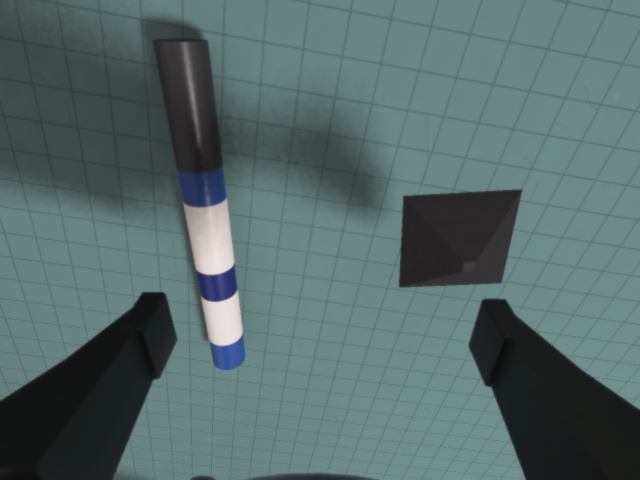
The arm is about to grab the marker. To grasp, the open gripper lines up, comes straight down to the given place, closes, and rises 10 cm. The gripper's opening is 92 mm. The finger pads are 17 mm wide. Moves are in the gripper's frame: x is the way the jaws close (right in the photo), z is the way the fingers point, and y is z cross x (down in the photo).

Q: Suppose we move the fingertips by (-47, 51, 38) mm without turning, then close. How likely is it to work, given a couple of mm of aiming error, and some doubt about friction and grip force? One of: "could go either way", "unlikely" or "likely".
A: unlikely

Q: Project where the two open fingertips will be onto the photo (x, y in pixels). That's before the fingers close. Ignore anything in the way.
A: (122, 342) and (320, 346)

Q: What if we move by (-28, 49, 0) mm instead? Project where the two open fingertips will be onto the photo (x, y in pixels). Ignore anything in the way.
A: (122, 413) and (368, 419)
